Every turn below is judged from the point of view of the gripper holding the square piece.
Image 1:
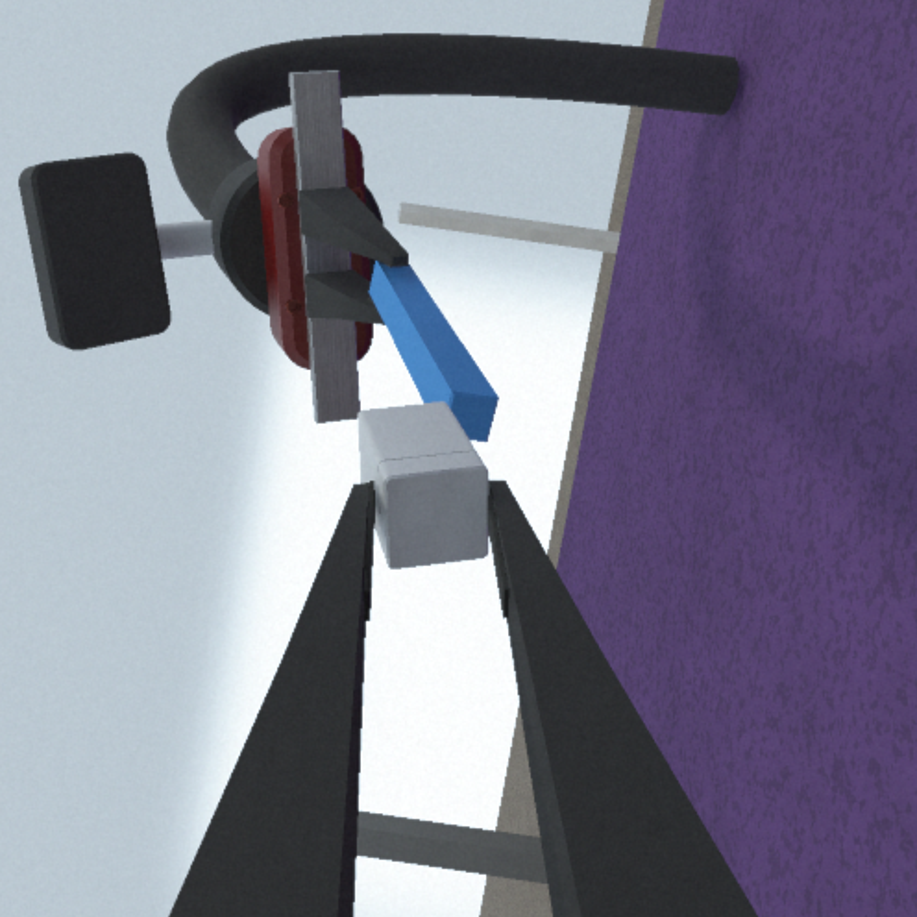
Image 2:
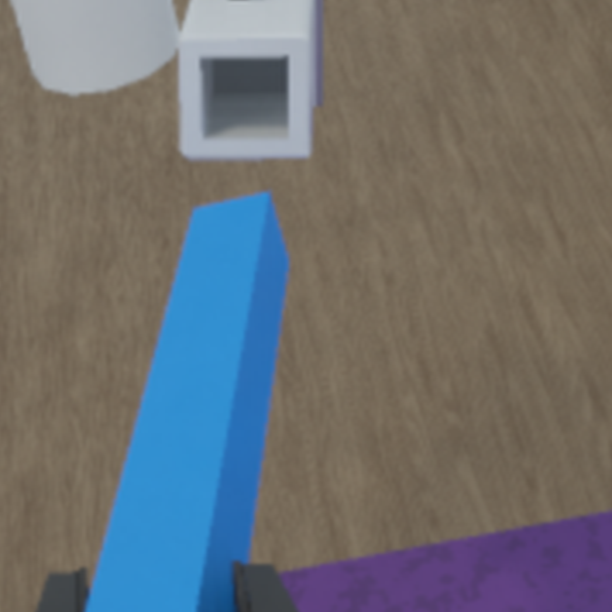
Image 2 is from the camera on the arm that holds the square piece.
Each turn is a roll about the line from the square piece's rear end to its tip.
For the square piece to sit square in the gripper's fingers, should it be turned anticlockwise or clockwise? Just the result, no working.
Clockwise
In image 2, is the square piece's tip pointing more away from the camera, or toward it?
Away
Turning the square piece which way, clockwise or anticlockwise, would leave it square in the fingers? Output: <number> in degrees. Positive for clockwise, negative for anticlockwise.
14
